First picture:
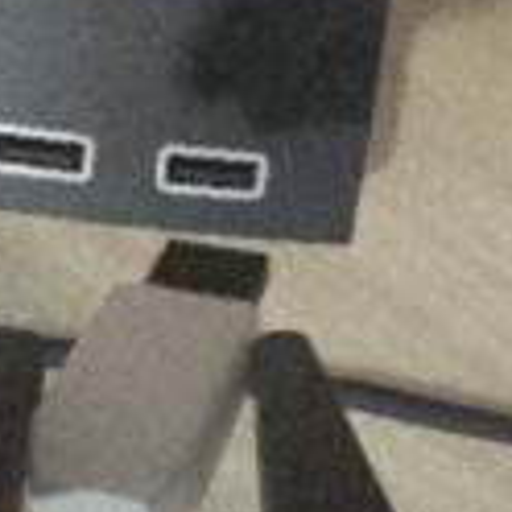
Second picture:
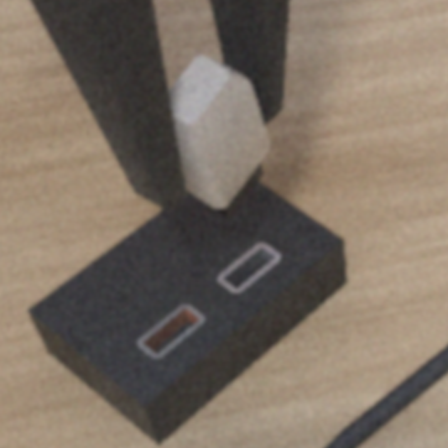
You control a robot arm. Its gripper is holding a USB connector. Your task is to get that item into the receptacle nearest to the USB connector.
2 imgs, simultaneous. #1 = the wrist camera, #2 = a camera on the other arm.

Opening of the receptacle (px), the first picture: (211, 172)
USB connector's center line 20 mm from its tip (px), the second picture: (219, 146)
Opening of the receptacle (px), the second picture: (249, 267)
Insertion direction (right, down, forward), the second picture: [-0.02, 0.54, 0.84]

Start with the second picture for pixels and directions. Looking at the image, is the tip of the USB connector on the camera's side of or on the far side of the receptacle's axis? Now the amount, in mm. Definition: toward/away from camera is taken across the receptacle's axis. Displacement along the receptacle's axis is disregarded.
0.1 mm to the far side
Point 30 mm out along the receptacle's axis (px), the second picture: (230, 169)
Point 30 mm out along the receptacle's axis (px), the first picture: (214, 282)
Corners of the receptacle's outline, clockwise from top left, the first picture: (166, 151), (260, 161), (255, 192), (163, 183)
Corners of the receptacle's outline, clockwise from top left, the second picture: (221, 278), (261, 246), (277, 257), (236, 290)

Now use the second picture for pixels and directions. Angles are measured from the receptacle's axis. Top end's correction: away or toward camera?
away

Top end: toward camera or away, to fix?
away

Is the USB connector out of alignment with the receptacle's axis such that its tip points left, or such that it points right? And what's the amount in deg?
6° right
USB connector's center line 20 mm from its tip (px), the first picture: (162, 371)
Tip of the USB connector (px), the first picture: (218, 259)
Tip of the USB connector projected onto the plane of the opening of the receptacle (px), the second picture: (252, 266)
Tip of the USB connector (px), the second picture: (238, 190)
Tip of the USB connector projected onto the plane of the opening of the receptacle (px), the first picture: (216, 175)

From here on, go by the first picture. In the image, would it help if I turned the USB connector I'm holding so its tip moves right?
No

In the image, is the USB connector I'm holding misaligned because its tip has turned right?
Yes
